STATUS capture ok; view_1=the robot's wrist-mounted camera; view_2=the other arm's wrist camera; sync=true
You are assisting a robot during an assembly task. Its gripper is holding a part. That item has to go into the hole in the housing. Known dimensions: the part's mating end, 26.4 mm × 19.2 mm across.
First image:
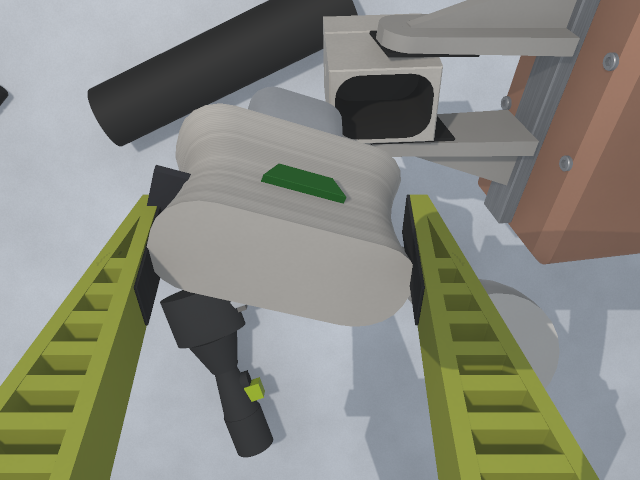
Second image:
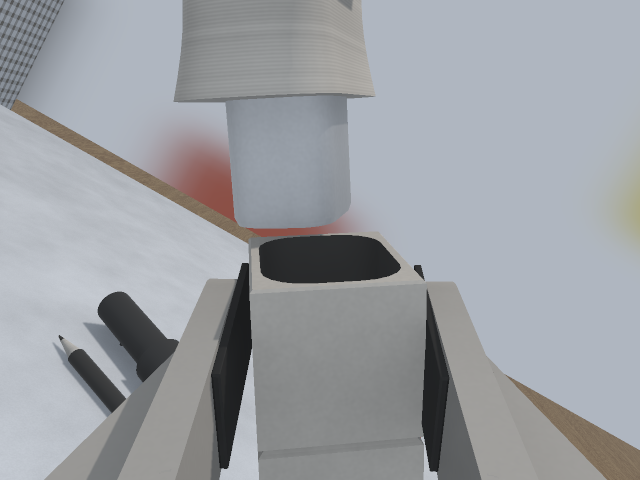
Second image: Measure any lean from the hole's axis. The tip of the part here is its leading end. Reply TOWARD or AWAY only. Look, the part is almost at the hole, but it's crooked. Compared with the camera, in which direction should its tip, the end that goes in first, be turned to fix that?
AWAY
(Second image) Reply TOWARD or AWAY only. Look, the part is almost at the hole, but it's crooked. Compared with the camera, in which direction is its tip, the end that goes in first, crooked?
TOWARD
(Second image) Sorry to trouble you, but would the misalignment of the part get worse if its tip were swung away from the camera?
No
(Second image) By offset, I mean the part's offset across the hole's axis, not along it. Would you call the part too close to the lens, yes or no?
No
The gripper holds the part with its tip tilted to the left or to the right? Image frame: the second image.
The tip is tilted to the right.
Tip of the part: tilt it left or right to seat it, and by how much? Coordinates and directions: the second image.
Left by 2°
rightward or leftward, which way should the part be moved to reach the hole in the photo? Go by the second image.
rightward
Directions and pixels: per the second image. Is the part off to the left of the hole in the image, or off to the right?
It's off to the left.
